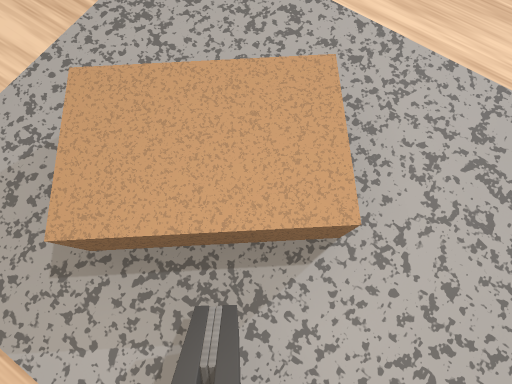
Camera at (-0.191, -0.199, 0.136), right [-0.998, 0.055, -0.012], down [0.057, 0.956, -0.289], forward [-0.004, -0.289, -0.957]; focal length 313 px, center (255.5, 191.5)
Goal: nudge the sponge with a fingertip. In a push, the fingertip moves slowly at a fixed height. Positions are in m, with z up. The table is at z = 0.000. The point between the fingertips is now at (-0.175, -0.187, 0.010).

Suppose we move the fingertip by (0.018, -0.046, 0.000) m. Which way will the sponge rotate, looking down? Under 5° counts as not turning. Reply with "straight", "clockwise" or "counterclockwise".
clockwise

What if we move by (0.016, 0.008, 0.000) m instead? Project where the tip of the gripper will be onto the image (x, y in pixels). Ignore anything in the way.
(173, 348)

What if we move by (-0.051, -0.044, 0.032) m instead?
(361, 174)
